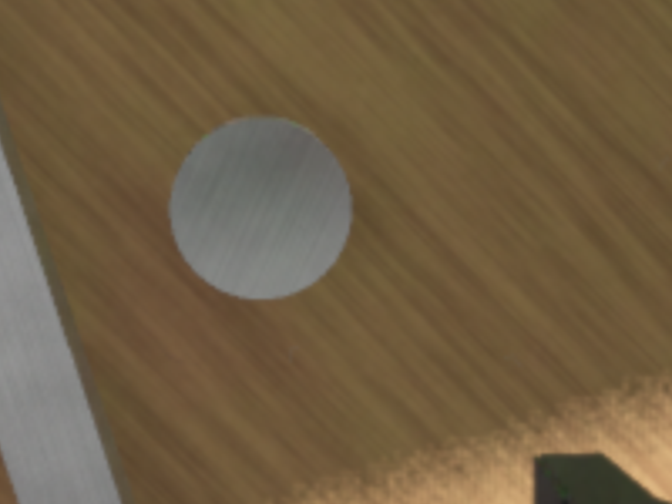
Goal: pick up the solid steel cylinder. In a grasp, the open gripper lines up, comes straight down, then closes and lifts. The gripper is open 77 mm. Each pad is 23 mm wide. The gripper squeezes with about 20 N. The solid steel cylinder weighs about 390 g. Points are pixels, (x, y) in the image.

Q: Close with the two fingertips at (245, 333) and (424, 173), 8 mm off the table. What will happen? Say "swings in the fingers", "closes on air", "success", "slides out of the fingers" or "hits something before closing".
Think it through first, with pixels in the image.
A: Way in: clear.
The fingers overlap it by 12 mm from their tips.
They meet a corner or a slope.
That's too steep for friction to hold.
Answer: slides out of the fingers
